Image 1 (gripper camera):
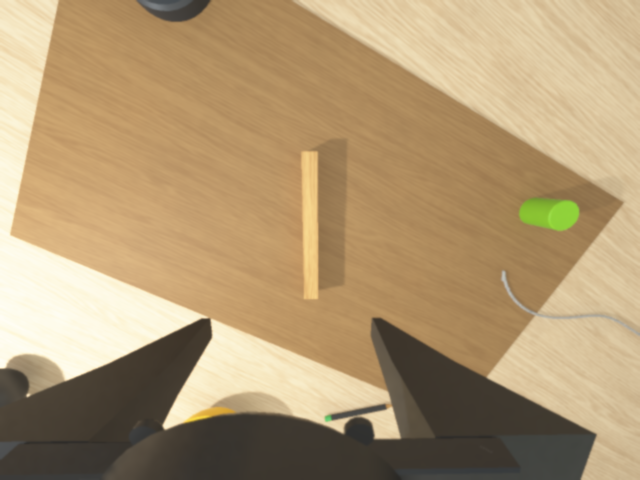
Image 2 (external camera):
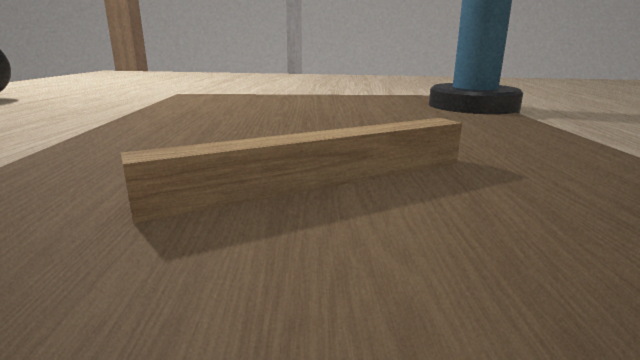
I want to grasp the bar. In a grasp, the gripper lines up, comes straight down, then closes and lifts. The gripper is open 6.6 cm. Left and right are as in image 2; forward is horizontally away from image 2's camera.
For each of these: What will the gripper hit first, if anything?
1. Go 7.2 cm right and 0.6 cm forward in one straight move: Nothing
